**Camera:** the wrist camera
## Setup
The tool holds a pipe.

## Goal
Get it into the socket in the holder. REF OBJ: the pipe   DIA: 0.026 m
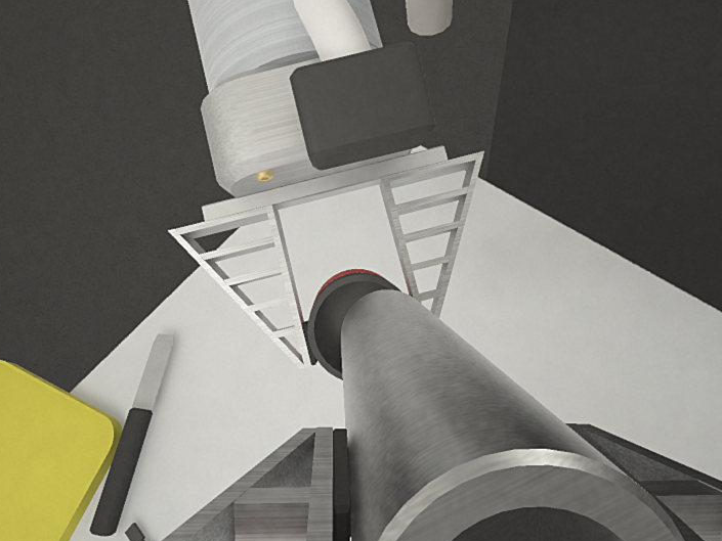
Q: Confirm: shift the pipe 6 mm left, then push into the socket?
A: Yes. It's already straight, so go ahead.
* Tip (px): (387, 336)
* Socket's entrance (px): (362, 329)
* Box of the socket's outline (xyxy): [314, 281, 410, 377]
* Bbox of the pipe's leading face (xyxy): [340, 289, 433, 382]
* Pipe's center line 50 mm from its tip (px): (423, 408)
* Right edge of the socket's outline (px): (410, 329)
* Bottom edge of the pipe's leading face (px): (387, 382)
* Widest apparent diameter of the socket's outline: 97 px
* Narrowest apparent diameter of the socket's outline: 95 px
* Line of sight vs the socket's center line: 11.8°
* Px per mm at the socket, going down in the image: 3.2
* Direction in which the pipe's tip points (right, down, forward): [-0.02, -0.02, 1.00]
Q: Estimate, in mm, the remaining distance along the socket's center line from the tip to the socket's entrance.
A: Can't tell exactly when looking along the axis: probably 8 to 23 mm. A look from the side would settle it.
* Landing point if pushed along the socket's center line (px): (381, 324)
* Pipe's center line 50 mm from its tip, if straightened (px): (424, 401)
